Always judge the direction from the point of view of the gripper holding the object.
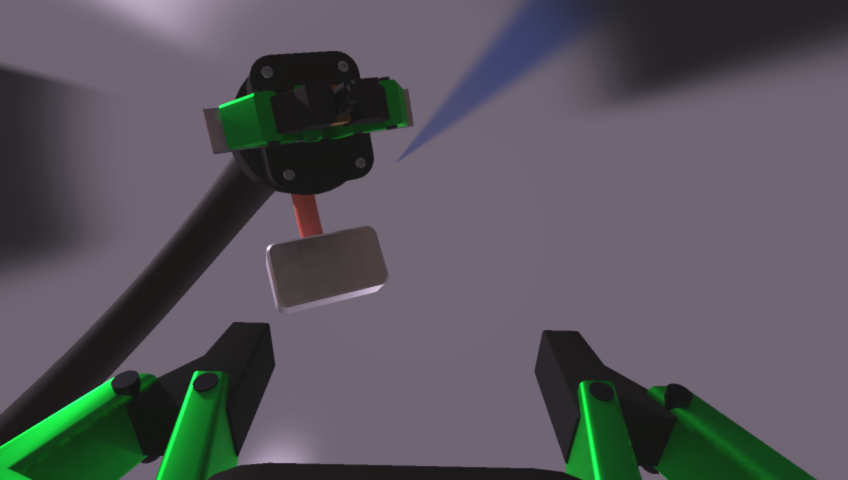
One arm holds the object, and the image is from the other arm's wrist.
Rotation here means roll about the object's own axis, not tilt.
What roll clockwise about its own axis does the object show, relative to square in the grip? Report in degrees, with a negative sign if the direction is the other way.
0
